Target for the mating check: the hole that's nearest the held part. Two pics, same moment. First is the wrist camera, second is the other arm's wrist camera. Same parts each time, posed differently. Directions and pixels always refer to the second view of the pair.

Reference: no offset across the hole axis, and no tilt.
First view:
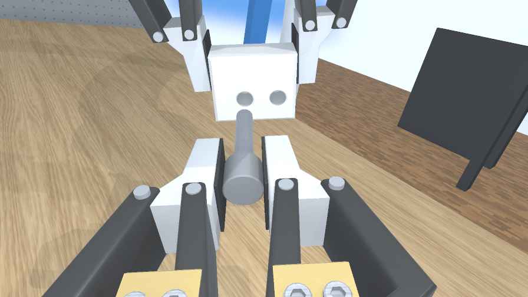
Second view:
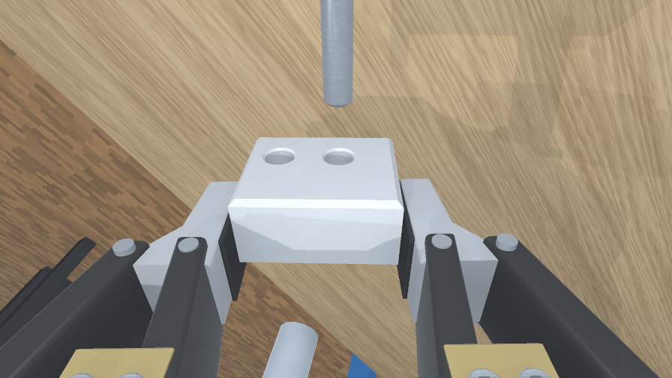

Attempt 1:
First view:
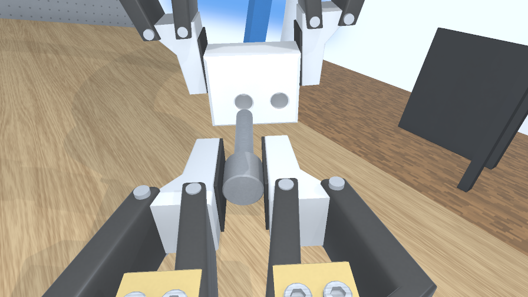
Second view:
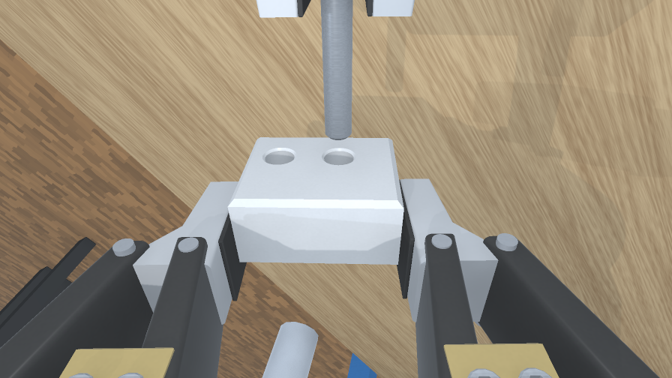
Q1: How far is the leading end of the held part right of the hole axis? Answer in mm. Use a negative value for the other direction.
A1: -0.1

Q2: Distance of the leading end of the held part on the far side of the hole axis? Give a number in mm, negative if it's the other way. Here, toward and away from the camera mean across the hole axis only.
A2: 4.4
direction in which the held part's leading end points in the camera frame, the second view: [0.01, 0.82, 0.57]

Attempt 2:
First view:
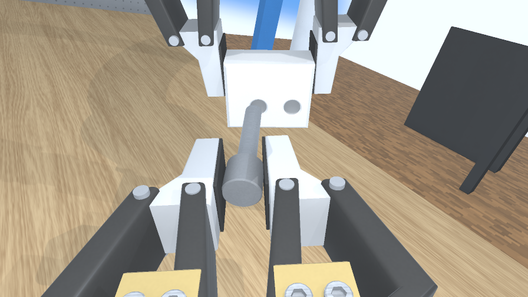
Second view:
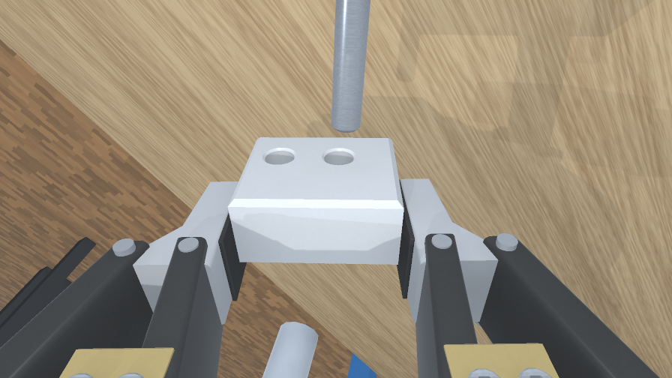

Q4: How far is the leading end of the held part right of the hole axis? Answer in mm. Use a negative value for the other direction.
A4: 2.0

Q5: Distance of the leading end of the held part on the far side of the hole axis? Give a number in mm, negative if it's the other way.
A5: -5.0
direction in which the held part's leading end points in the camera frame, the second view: [-0.04, 0.84, 0.54]

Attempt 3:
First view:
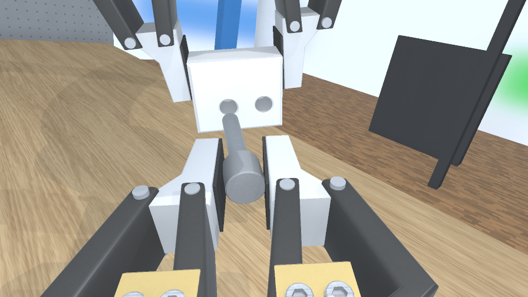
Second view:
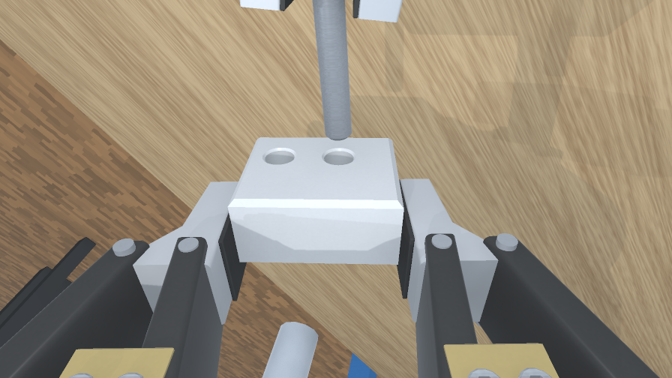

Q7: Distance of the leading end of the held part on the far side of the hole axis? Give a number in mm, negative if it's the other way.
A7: 3.8
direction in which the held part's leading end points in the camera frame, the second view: [0.07, 0.81, 0.58]

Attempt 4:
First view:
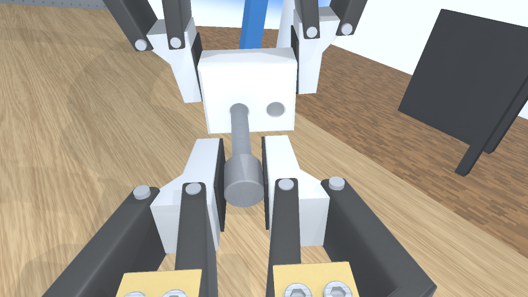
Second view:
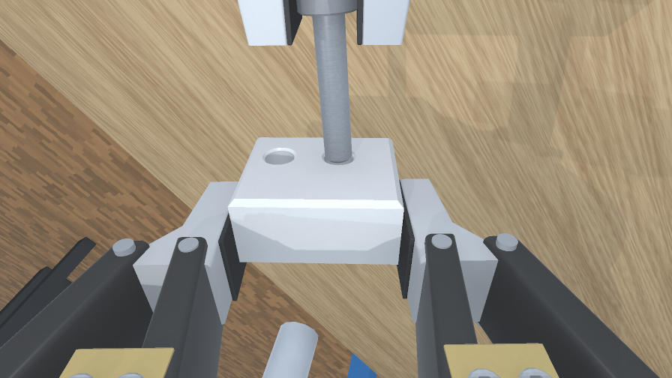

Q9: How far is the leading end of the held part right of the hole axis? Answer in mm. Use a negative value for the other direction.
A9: 0.0

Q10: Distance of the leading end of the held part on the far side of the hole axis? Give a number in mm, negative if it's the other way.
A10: -1.8
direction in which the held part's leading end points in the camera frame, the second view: [0.07, 0.84, 0.53]
